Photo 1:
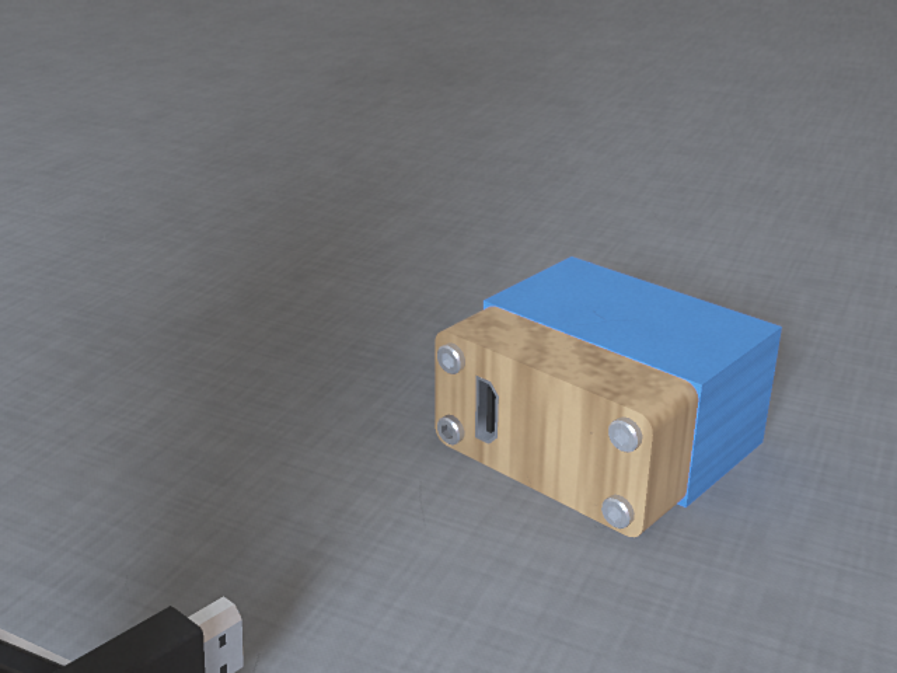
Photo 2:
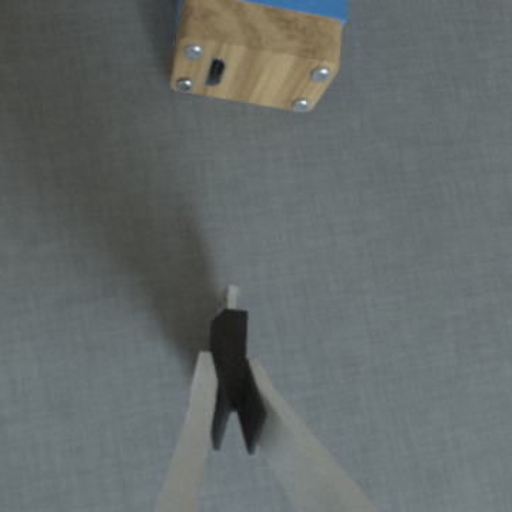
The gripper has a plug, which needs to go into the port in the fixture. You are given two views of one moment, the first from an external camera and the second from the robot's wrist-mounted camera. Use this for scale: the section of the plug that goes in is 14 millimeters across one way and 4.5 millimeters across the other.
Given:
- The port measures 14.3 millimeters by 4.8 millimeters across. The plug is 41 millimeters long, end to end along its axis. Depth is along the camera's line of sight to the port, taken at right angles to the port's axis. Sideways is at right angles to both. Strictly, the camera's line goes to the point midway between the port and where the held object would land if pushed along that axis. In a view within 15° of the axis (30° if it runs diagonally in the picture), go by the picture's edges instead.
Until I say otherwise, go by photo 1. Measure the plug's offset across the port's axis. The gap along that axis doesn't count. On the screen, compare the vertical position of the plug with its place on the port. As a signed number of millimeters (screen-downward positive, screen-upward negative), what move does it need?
-10.1 mm
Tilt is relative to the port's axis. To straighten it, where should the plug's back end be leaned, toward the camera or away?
It should be leaned away from the camera.
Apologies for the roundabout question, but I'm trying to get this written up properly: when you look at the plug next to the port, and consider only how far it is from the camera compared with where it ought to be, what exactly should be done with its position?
Move it farther from the camera
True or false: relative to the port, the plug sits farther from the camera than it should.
False
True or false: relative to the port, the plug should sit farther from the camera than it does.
True
